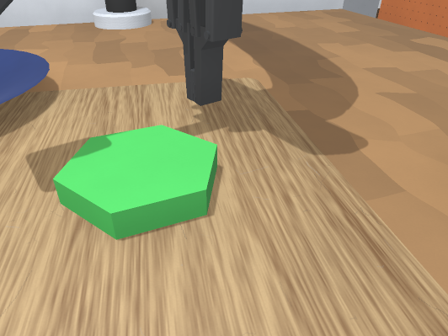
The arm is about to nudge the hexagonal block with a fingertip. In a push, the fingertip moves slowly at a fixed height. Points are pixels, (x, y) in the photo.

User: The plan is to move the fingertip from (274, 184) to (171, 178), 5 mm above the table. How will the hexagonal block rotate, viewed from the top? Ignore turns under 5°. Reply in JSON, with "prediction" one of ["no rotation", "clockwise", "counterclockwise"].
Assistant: {"prediction": "no rotation"}
